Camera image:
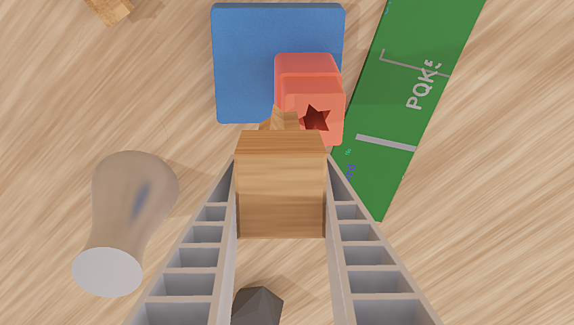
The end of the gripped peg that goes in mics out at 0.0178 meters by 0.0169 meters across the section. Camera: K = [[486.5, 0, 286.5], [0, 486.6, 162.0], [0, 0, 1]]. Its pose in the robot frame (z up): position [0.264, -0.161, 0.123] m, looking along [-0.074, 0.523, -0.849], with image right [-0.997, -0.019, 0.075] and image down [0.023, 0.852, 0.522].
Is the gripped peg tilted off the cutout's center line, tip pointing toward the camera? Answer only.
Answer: No
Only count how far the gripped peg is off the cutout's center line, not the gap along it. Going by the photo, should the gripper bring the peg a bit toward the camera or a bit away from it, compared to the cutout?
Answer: A bit away from the camera, 9.5 mm.
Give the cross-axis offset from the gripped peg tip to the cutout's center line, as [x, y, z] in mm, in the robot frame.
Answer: [-17.4, 5.9, 0.0]
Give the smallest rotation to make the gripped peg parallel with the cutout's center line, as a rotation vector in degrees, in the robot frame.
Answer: [-15, -4, 0]
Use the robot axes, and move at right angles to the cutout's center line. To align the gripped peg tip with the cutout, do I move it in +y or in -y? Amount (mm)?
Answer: +y, 5.9 mm
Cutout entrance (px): (314, 120)
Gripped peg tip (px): (280, 123)
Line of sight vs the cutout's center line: 28 degrees
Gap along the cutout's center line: 13.3 mm
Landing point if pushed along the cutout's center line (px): (278, 110)
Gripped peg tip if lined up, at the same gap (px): (317, 133)
